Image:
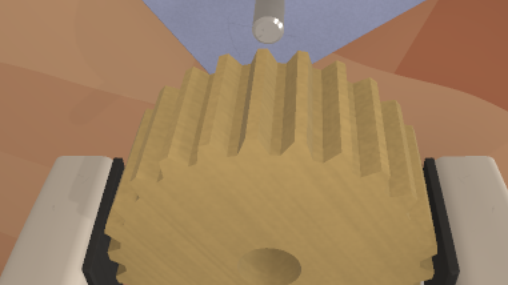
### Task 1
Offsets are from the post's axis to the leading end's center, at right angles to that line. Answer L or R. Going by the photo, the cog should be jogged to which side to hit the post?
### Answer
L

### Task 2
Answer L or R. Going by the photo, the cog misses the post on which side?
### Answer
R

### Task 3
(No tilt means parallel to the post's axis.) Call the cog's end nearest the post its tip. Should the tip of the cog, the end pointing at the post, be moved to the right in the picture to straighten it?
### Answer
No

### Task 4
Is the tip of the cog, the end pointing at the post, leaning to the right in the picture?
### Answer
Yes
